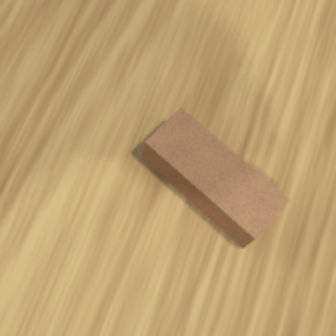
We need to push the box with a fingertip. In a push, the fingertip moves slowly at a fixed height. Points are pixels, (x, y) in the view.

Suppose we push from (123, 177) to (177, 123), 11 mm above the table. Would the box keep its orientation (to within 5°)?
No
